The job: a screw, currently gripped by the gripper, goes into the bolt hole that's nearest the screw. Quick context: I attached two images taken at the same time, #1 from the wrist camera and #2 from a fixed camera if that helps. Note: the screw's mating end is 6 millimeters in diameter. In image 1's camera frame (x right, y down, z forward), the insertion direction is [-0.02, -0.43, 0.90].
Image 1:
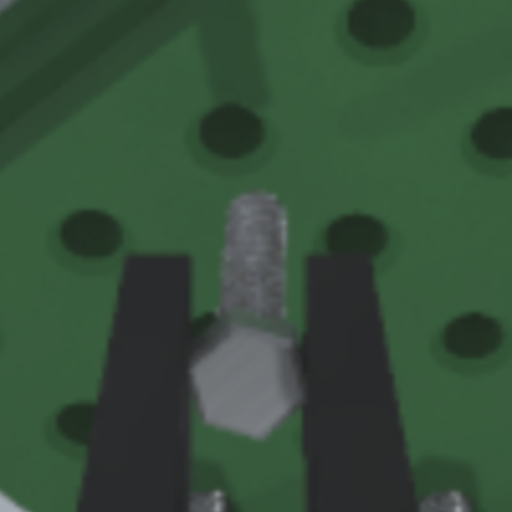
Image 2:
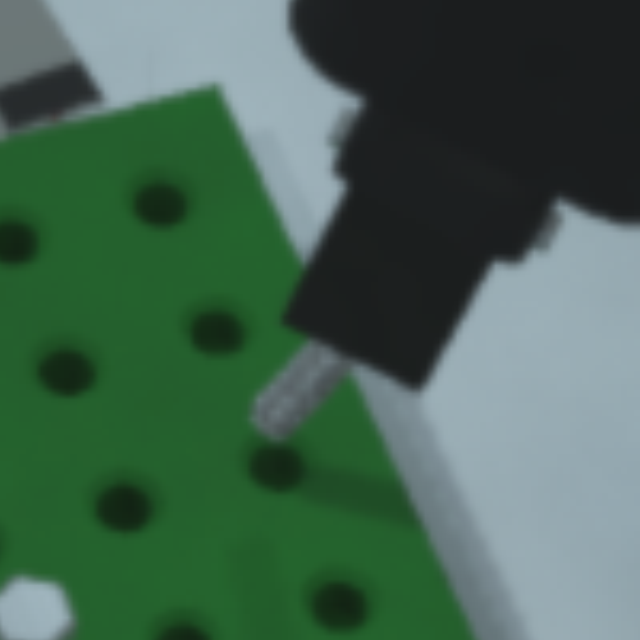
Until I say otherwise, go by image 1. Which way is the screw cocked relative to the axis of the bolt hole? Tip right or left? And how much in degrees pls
1° right
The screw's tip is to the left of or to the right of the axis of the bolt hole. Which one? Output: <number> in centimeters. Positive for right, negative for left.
0.26
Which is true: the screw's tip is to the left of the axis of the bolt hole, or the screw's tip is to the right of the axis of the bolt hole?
right
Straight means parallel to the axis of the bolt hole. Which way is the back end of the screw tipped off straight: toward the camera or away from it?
The back end is tipped toward the camera.
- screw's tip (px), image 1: [256, 217]
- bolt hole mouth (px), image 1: [231, 139]
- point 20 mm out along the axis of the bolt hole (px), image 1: [230, 261]
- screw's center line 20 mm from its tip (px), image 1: [252, 285]
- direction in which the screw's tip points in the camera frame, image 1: [-0.01, -0.09, 1.00]
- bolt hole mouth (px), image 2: [278, 461]
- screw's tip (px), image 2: [273, 417]
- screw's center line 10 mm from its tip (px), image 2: [306, 382]
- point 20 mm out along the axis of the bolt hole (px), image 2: [290, 366]
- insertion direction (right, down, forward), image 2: [0.00, 0.65, 0.76]
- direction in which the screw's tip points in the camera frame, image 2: [-0.33, 0.51, 0.80]
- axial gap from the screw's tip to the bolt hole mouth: 1.23 cm
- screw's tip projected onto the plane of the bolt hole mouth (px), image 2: [265, 475]
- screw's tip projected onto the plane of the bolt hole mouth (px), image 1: [256, 144]
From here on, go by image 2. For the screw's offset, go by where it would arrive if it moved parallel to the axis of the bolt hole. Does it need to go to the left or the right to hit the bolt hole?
right
